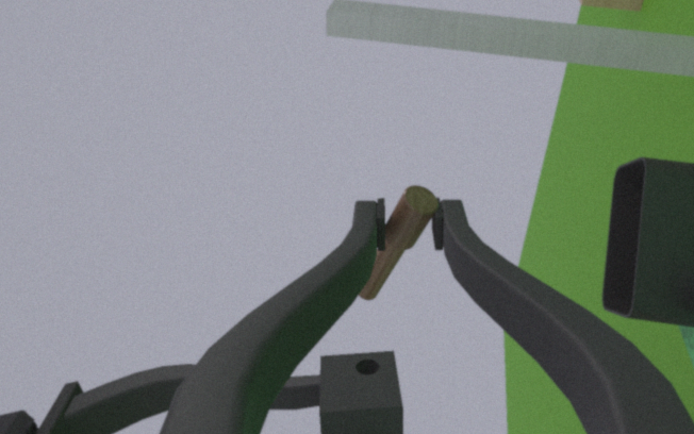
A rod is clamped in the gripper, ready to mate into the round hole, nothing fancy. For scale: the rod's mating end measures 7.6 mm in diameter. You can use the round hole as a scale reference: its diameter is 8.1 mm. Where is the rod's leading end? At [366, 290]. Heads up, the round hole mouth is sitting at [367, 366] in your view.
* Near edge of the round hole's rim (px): [367, 374]
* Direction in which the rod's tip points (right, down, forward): [-0.34, 0.65, 0.68]
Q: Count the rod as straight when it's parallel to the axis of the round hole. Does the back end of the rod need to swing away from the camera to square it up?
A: Yes
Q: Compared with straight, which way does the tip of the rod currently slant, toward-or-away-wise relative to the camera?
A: Away from the camera
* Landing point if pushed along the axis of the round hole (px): [368, 358]
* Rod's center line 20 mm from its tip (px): [387, 256]
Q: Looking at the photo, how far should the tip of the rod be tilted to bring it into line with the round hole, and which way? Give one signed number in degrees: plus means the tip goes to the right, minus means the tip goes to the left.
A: 19°
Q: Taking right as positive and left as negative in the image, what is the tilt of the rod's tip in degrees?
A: -19°
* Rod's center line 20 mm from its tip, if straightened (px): [365, 236]
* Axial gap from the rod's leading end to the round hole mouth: 27.4 mm
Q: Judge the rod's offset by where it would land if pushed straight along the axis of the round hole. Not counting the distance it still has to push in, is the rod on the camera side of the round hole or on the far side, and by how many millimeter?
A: On the far side, 4.6 mm.
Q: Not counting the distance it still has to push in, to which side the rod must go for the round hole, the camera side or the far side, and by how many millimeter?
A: To the camera side, 4.6 mm.
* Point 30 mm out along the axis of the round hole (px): [365, 291]
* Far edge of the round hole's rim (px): [367, 359]
